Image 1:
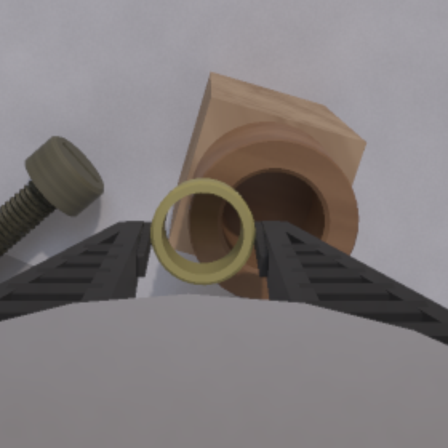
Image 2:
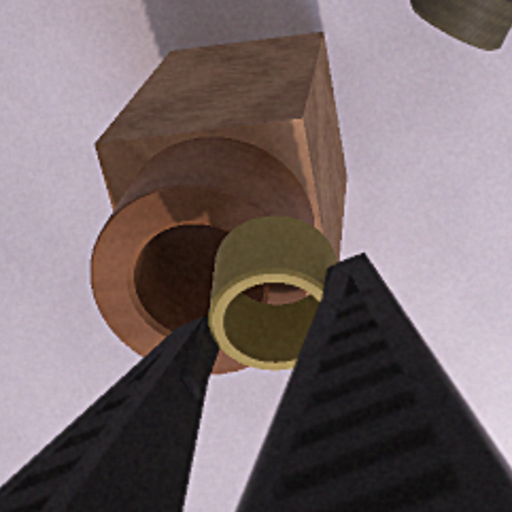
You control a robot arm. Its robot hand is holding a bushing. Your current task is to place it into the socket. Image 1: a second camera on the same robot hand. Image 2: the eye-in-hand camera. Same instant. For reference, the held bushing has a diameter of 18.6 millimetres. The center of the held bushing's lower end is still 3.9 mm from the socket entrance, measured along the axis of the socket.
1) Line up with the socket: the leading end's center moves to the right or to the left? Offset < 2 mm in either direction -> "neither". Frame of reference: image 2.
Left

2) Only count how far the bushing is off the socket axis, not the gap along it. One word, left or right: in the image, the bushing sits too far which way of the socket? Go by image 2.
right

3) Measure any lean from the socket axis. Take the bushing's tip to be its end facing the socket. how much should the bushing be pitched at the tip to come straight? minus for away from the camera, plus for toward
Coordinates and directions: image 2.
-8°

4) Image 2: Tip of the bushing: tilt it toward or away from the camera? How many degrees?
Away, 8°

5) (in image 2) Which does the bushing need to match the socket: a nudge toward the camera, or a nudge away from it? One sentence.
It needs a nudge away from the camera.

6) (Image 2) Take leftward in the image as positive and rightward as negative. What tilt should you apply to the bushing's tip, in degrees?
-7°
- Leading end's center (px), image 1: x=203, y=225
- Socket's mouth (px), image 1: x=273, y=223
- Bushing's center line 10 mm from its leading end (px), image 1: x=202, y=231
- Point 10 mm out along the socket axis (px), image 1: x=277, y=237
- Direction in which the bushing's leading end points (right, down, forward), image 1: [0.00, -0.04, 1.00]
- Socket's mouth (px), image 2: x=198, y=285
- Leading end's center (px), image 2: x=276, y=266
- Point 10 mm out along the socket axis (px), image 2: x=187, y=315
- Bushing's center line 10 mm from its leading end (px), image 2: x=275, y=306
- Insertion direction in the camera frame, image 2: [-0.04, -0.45, 0.89]
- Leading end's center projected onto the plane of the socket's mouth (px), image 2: x=279, y=256
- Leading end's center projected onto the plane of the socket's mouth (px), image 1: x=203, y=220
